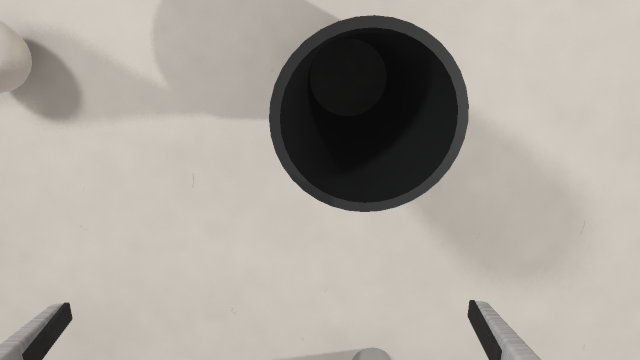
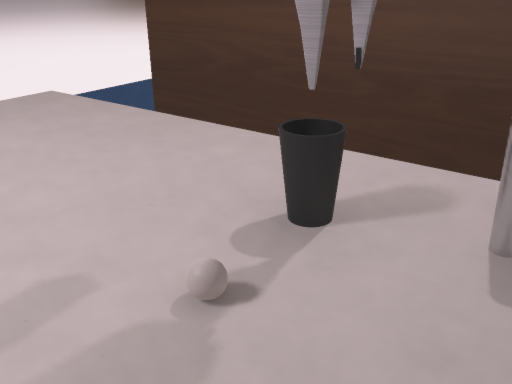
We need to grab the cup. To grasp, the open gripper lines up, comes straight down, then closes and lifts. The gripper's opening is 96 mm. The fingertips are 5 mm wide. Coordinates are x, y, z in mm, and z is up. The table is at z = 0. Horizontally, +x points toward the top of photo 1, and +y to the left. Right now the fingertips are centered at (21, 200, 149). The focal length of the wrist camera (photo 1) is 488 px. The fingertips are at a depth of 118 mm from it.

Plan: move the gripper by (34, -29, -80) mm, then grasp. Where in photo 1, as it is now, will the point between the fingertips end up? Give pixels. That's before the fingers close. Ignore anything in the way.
(362, 102)

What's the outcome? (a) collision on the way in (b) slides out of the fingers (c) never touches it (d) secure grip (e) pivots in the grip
d

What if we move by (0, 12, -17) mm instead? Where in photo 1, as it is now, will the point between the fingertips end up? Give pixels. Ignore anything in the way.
(231, 273)

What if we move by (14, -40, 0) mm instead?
(439, 255)

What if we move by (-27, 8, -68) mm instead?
(266, 265)
